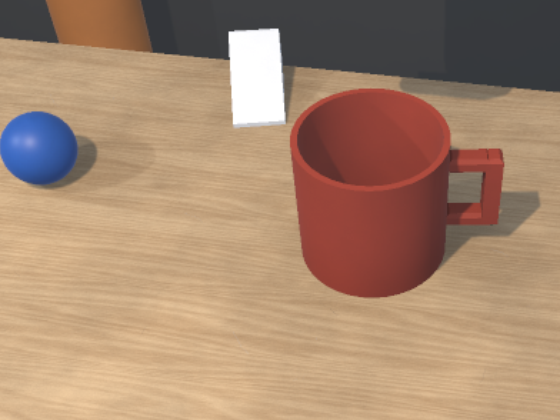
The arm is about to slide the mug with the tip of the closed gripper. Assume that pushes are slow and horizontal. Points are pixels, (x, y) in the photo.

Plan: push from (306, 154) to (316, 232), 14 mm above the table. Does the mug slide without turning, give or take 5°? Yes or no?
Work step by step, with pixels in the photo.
In the photo, it goes mostly down.
The center of mass is at (383, 202). Projected to the push's height, it's at (383, 225).
The push's line passes left of the center of mass.
Pushing down, left of the center of mass, turns it counterclockwise.
Answer: No
